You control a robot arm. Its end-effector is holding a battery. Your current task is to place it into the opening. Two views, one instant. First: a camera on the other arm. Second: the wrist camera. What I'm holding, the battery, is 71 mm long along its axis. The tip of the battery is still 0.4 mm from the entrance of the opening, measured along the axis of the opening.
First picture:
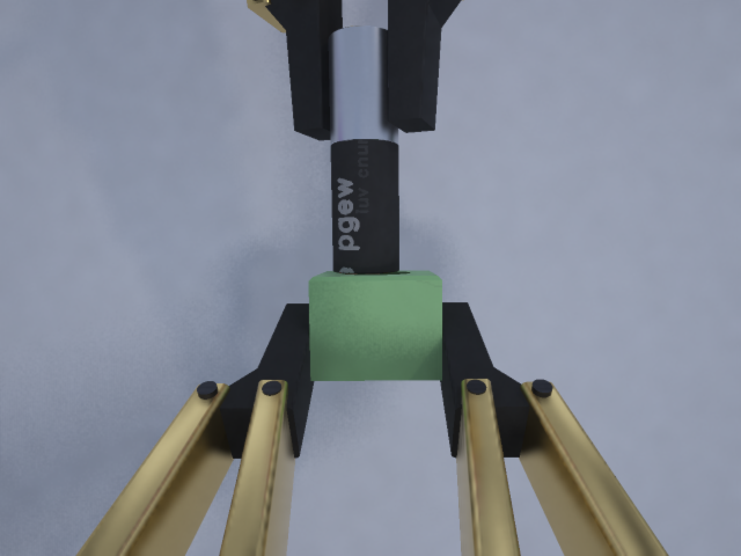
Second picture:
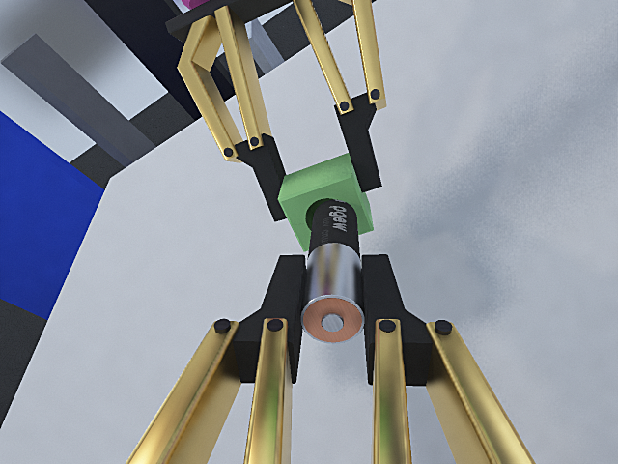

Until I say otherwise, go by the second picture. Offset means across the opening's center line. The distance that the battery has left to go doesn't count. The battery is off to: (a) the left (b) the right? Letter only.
b

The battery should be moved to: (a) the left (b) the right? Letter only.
a
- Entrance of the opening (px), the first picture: [376, 272]
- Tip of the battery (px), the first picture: [366, 271]
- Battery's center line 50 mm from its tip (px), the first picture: [364, 108]
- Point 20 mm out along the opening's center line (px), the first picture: [375, 208]
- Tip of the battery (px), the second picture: [335, 219]
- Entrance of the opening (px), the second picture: [327, 218]
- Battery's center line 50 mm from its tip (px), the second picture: [333, 283]
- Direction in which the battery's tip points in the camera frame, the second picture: [0.05, -0.50, 0.86]
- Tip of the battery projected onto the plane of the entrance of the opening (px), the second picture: [335, 218]
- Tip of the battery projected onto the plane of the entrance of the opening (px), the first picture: [366, 272]

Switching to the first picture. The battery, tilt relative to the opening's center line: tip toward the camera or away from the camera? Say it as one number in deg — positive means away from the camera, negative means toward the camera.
1
